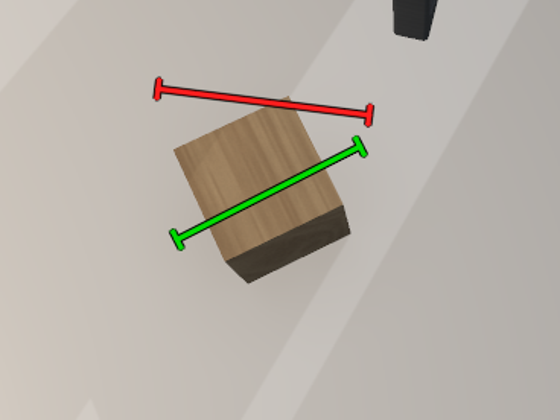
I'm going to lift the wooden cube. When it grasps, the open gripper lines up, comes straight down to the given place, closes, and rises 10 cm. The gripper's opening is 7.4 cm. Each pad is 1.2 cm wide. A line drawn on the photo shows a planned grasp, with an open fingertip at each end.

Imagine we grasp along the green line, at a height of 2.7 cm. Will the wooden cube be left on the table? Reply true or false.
false
